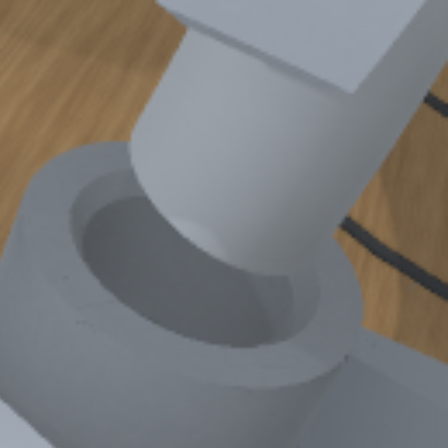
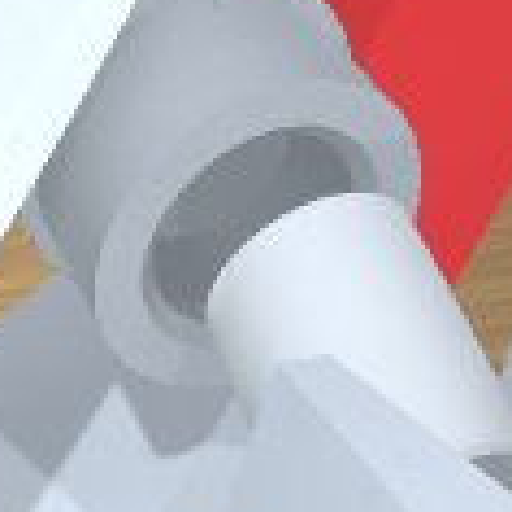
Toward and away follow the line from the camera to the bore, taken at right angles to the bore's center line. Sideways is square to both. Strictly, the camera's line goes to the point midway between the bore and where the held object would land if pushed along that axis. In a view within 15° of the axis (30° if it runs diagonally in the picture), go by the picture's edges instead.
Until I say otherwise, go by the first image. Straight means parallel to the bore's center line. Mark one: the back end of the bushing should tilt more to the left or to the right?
left
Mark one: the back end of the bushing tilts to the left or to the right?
right
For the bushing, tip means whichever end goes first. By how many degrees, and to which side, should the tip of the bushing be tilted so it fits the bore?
10° to the right
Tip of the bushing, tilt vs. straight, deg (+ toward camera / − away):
-2°
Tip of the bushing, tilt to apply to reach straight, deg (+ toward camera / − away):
2°
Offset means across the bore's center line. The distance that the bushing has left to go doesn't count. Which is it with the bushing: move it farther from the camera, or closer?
Move it closer to the camera, 2 mm.
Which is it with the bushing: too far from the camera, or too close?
Too far from the camera, 2 mm.
